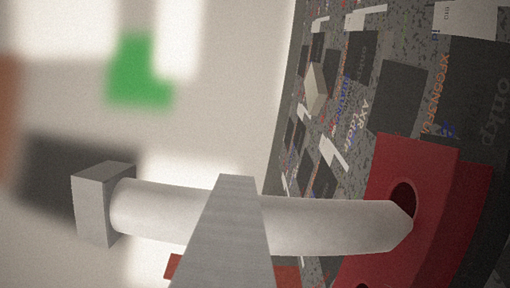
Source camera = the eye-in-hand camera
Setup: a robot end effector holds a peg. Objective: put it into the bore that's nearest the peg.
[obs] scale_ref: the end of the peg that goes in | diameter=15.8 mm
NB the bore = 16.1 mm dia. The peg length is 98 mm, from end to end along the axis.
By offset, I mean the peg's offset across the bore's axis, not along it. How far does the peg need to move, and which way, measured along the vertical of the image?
6.7 mm toward the top
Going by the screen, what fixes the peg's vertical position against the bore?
Bring it higher
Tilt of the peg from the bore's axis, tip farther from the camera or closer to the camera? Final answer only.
Closer
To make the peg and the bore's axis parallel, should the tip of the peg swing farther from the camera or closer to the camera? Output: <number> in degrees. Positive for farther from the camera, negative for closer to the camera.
2
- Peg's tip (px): (408, 224)
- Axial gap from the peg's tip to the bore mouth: 1.9 mm
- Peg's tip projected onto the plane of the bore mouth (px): (412, 224)
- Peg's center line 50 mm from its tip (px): (254, 224)
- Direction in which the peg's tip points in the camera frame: [0.99, 0.10, -0.05]
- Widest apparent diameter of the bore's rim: 46 px
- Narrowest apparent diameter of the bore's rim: 28 px
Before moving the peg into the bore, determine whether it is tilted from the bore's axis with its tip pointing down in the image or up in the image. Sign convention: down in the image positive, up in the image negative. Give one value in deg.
-1
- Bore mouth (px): (399, 204)
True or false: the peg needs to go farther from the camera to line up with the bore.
True
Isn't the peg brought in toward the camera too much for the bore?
Yes
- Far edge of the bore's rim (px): (386, 205)
